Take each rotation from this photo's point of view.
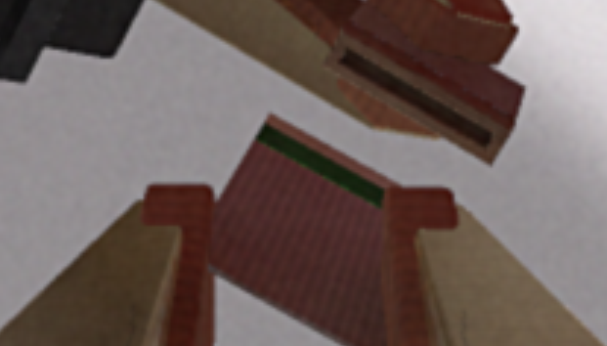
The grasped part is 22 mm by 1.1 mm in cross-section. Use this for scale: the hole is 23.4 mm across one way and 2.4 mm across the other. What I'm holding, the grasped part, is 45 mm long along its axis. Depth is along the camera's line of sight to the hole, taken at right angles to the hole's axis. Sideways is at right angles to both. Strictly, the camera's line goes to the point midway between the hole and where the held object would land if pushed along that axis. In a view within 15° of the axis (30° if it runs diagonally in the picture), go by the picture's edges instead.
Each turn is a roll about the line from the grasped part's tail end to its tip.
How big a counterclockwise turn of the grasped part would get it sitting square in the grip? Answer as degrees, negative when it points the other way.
27
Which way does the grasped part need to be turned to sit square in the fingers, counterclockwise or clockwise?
counterclockwise
